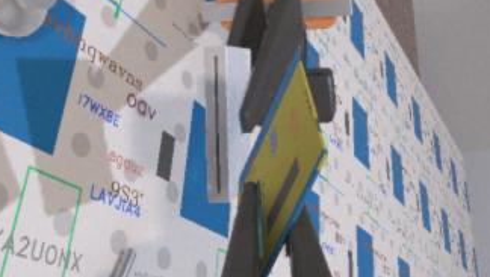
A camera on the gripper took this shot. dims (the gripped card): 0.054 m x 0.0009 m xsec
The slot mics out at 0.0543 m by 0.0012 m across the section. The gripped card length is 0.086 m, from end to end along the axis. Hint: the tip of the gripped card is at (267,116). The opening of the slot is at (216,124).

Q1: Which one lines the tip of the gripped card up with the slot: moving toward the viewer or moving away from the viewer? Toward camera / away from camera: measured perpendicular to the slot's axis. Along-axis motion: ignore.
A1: away
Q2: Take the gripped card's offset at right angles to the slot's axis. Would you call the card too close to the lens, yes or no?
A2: Yes
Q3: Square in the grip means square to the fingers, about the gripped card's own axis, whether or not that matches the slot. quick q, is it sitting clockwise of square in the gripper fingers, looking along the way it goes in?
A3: yes
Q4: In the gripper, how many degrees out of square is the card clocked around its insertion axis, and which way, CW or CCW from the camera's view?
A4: 26° CW
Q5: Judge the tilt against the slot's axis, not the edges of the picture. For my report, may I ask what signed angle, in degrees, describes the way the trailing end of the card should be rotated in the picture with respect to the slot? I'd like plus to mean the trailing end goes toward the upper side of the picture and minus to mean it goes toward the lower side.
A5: +20°
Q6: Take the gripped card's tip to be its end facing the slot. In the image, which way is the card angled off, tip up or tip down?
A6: Tip up
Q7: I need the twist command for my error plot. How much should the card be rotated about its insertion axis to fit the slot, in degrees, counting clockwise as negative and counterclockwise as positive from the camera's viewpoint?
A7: 26°
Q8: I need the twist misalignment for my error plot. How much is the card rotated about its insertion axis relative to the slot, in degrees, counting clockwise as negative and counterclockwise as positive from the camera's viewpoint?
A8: -26°
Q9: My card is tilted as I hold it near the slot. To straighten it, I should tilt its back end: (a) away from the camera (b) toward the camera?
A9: a
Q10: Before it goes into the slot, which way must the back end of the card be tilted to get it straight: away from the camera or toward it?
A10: The back end must be tilted 7° away from the camera.
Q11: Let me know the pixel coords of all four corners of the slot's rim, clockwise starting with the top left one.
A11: (213,58), (216,58), (219,190), (216,190)
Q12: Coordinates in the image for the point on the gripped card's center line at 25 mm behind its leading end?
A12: (269,144)
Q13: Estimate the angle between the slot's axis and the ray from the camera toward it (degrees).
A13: 18°
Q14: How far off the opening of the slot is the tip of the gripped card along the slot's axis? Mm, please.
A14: 13.2 mm
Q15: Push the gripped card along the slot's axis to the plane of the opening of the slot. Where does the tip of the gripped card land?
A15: (274,114)
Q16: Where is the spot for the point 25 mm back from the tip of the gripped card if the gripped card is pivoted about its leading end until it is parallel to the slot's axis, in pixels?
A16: (251,123)
